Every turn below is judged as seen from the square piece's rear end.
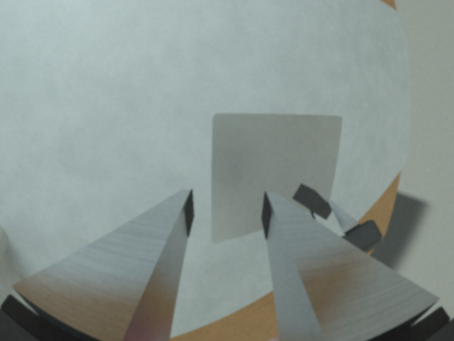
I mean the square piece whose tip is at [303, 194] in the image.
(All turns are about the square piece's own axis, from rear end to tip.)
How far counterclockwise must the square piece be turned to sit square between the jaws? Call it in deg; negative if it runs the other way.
31
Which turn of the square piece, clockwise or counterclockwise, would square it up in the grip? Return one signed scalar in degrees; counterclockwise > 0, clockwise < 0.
31
